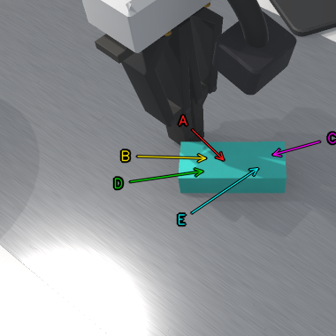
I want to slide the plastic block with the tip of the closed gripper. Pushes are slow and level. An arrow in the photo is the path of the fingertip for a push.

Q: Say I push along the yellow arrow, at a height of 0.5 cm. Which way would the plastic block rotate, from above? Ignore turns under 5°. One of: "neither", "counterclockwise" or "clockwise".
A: clockwise
